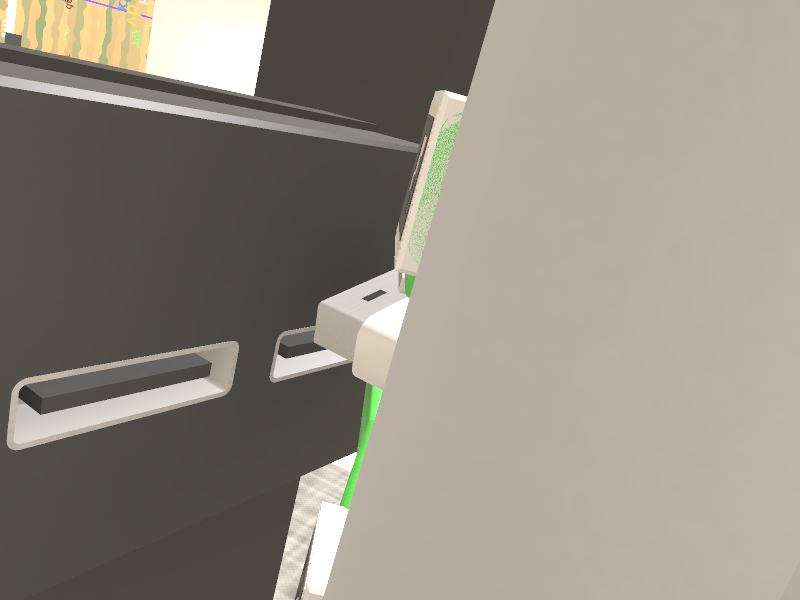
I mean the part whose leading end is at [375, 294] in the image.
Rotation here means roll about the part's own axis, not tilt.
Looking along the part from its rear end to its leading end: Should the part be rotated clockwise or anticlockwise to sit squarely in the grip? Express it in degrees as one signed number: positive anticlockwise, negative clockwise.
-10.8

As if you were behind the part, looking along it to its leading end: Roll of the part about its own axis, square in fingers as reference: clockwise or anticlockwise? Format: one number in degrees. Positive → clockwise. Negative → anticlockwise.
-10.8

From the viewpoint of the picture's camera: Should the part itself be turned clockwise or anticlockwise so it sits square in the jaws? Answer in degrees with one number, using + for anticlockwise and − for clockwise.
-10.8
